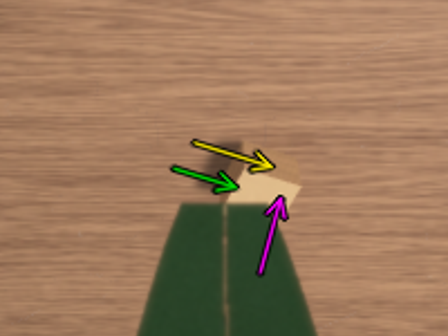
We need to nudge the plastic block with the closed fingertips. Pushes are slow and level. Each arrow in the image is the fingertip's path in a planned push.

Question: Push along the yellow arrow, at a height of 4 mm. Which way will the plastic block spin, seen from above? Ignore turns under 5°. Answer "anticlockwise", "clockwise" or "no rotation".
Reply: clockwise
